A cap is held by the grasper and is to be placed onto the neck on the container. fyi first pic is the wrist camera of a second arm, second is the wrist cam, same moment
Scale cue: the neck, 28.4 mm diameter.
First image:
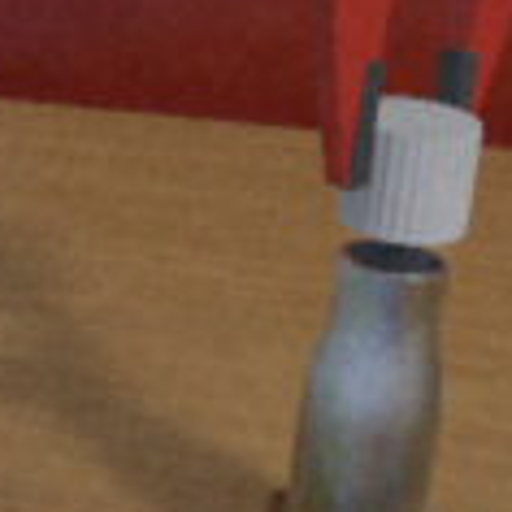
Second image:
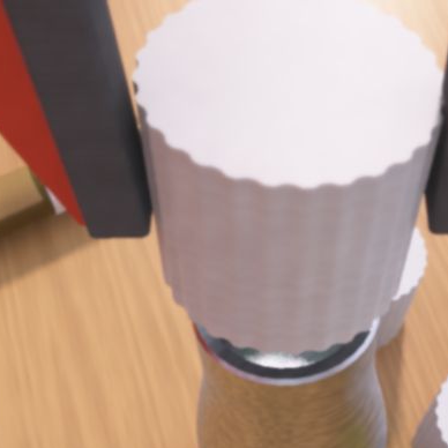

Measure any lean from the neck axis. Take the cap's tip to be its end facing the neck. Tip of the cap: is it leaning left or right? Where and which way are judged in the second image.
Left.

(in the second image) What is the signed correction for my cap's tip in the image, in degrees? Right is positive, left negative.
4°

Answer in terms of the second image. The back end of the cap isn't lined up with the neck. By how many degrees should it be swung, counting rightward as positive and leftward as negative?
-4°
